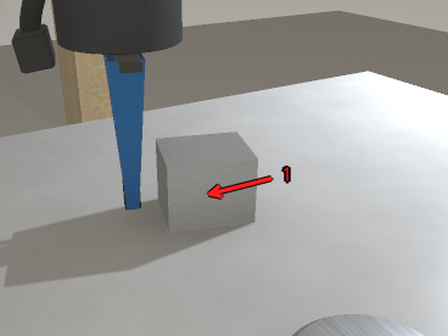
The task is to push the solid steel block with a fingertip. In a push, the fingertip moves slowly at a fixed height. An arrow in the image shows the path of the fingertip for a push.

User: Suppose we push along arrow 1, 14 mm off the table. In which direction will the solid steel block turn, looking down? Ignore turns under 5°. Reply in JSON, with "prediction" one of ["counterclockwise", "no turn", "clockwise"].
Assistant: {"prediction": "no turn"}
